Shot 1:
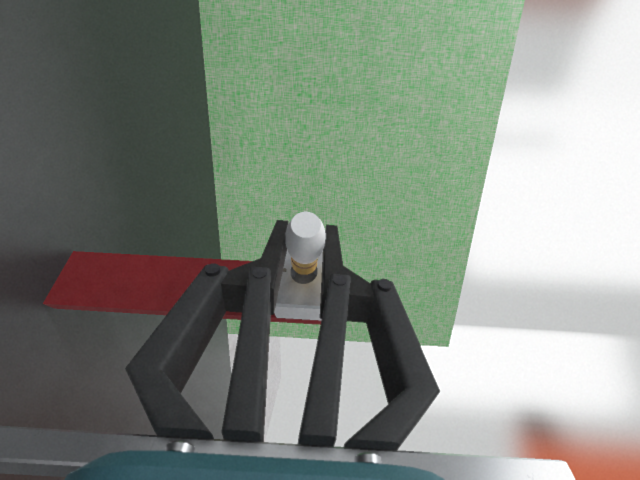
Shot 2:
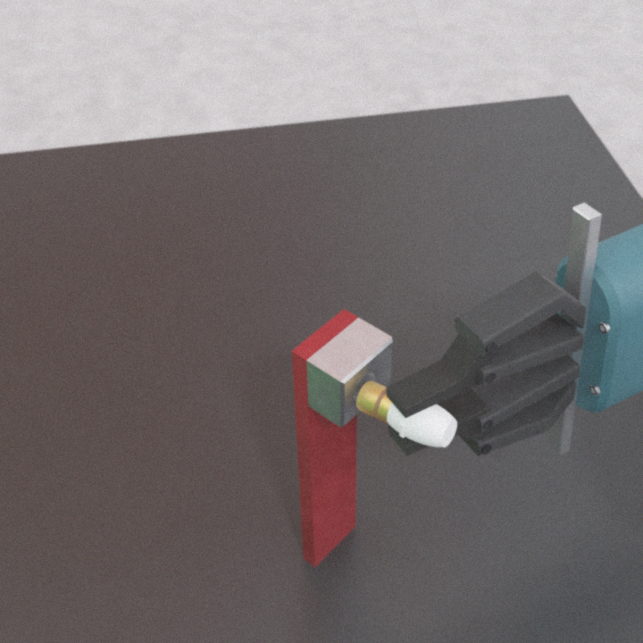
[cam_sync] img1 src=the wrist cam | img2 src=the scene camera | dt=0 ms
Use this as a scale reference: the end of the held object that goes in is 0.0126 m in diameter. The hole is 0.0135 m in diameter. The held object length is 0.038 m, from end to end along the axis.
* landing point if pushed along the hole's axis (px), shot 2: x=359, y=391
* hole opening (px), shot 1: x=304, y=271
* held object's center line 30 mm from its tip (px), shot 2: x=430, y=424
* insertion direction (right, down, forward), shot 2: [-0.75, -0.45, 0.49]
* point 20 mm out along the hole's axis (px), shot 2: x=404, y=412
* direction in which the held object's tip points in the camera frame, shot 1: [-0.08, 0.43, 0.90]

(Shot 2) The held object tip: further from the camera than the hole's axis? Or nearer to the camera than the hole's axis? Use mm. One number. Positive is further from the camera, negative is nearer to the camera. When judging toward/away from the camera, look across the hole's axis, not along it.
-1.9
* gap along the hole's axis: 2.8 mm
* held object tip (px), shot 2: x=365, y=395
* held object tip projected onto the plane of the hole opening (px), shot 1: x=304, y=265
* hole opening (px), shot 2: x=364, y=387

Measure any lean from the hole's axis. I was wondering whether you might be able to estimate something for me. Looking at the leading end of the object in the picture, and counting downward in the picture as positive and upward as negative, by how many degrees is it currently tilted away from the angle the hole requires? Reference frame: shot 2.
+7°

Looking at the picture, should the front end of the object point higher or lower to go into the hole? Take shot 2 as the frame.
higher
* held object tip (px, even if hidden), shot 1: x=304, y=262
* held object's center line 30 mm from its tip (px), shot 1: x=305, y=234
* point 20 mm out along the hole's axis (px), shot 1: x=301, y=251

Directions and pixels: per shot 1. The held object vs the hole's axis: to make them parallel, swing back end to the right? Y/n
no
